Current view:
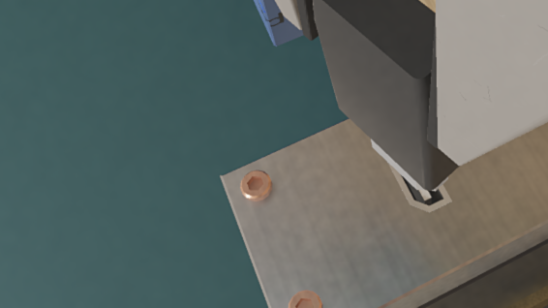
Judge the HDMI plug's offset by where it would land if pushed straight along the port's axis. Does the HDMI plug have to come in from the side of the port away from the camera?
No
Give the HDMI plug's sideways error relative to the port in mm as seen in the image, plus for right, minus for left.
-1 mm
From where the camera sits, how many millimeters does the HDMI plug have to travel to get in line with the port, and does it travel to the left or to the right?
1 mm, to the right
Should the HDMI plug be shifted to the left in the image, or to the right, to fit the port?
It should be shifted to the right.
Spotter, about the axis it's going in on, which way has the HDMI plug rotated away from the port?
Counterclockwise
